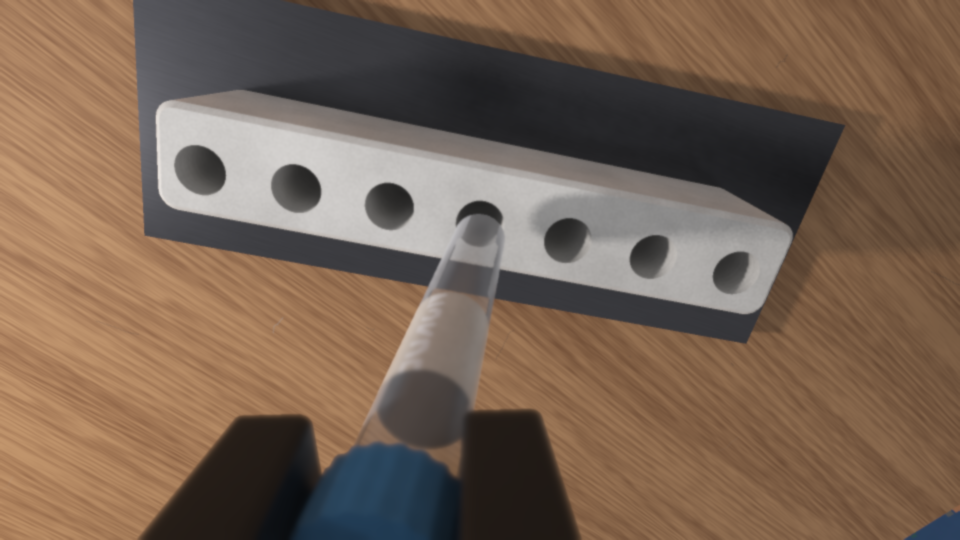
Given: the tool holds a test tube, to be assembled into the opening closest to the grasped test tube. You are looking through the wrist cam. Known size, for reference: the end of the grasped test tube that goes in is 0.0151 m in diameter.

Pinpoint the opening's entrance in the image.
[479, 224]
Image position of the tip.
[479, 237]
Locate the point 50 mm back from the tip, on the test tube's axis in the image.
[454, 317]
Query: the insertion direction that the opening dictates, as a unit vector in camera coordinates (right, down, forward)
[-0.01, -0.38, 0.92]
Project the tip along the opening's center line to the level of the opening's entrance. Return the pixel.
[479, 224]
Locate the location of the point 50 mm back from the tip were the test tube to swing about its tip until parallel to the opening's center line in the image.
[479, 316]
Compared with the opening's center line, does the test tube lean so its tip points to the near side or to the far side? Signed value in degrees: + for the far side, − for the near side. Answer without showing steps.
-0.4
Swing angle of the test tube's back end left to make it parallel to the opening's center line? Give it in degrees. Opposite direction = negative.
-6.2
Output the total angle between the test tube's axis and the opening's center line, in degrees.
6.2°
